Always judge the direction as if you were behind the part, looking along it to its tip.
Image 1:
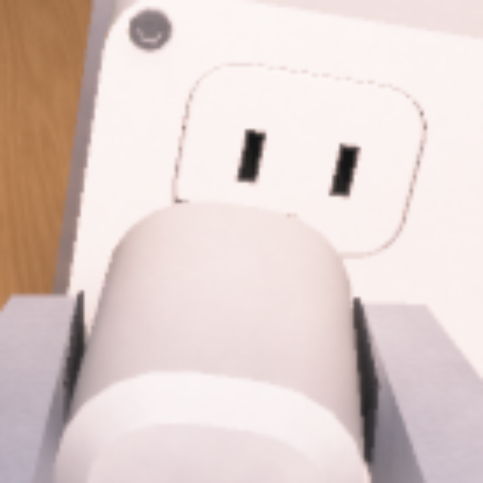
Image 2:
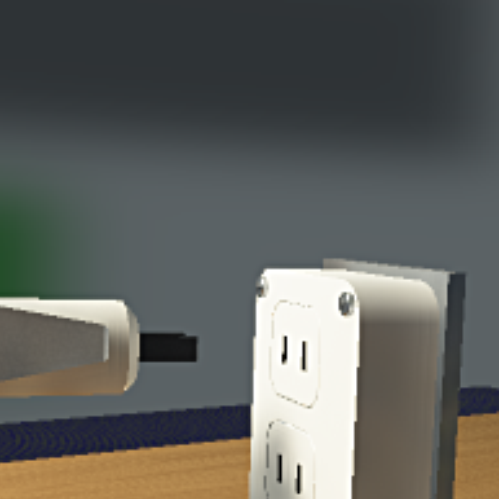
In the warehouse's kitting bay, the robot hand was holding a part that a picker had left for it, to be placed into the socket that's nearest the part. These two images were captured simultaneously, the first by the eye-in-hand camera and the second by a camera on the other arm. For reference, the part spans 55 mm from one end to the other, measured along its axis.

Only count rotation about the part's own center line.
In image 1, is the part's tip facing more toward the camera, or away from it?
away
